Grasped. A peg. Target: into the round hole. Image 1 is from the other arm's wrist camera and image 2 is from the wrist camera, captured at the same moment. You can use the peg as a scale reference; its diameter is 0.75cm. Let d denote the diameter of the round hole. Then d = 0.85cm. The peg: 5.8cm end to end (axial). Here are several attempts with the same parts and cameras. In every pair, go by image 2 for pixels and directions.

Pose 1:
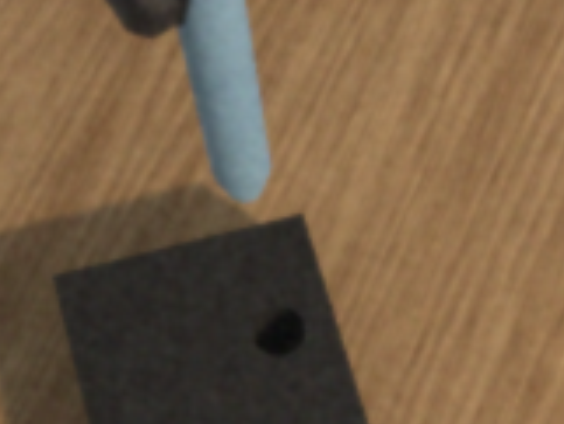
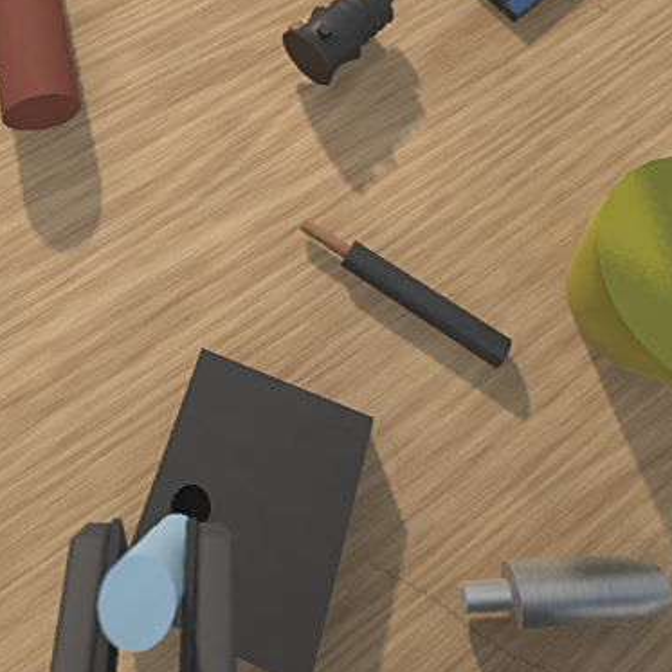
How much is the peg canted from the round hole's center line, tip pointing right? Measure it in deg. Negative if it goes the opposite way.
0
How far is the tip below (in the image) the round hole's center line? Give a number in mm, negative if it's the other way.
2.1
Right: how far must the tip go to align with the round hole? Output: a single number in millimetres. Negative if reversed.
0.1
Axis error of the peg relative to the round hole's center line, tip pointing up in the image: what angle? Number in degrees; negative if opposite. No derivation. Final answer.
0
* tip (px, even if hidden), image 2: x=177, y=539
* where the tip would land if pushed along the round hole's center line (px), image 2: x=189, y=520

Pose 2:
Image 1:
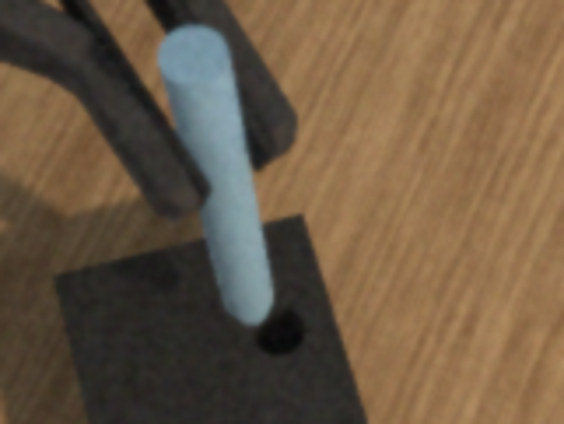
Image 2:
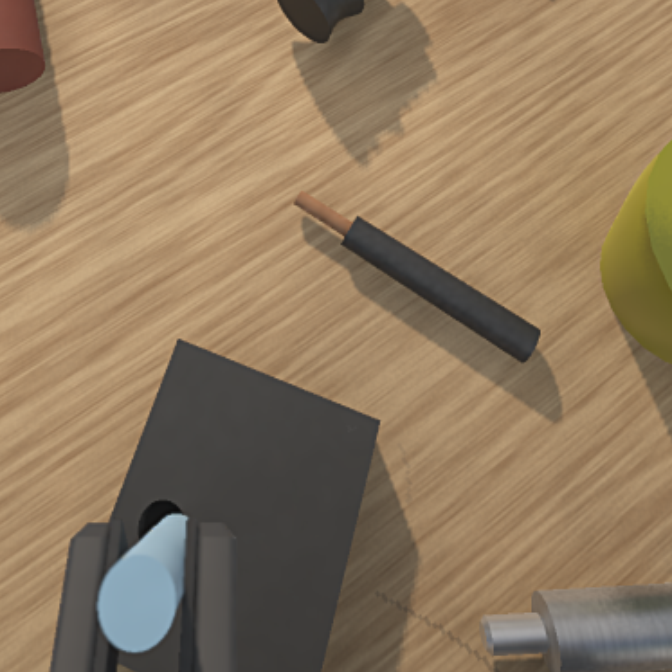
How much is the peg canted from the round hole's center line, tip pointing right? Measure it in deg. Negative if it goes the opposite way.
0
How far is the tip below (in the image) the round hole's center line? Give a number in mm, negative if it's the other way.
0.7
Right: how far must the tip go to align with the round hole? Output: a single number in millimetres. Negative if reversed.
-3.5
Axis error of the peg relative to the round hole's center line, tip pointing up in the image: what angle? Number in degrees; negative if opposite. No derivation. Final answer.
0
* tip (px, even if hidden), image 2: x=177, y=539
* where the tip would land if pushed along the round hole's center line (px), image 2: x=181, y=533

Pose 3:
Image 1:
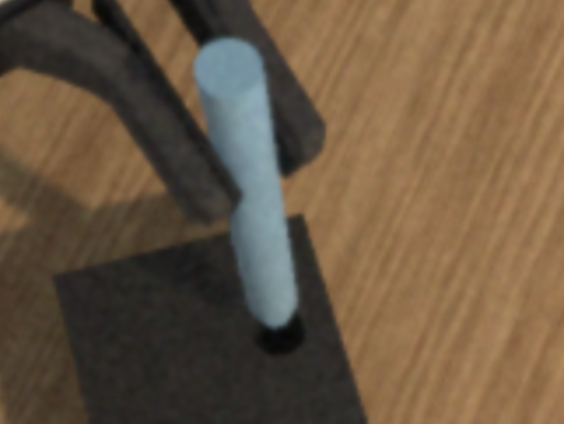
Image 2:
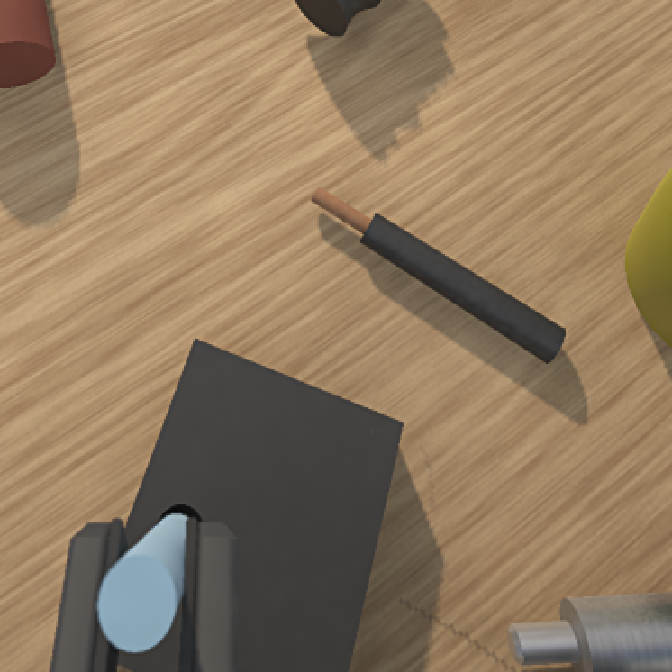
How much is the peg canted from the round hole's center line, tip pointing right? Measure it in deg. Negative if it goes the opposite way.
0
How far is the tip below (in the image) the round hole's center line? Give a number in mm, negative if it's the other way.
0.2
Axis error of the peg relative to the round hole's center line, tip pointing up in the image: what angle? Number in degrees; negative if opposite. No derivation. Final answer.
0
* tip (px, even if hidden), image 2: x=177, y=539
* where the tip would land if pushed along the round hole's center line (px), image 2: x=180, y=535
